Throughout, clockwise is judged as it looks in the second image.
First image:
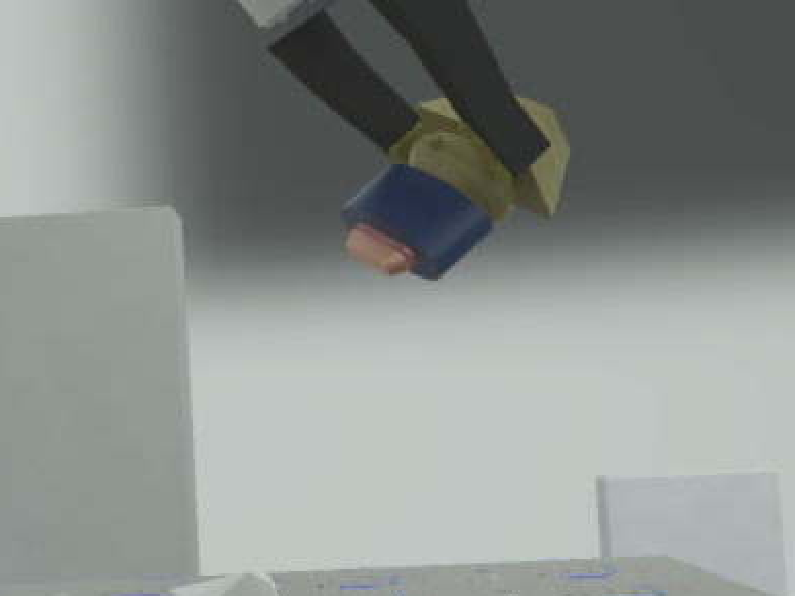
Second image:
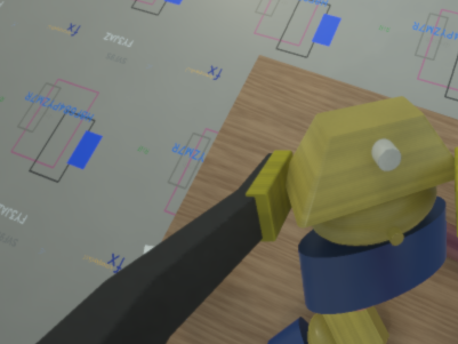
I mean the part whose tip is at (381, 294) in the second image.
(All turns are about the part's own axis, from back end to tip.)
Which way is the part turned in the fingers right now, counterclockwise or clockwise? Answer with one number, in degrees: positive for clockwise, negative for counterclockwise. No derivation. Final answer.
-28
